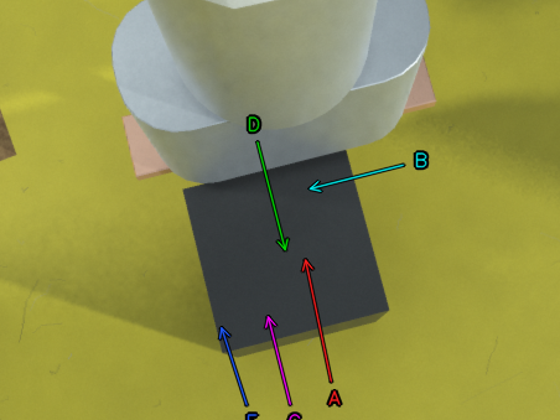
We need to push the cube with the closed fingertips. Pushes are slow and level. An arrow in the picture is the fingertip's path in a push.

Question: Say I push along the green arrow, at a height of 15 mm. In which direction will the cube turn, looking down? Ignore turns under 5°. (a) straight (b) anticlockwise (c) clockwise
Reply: a
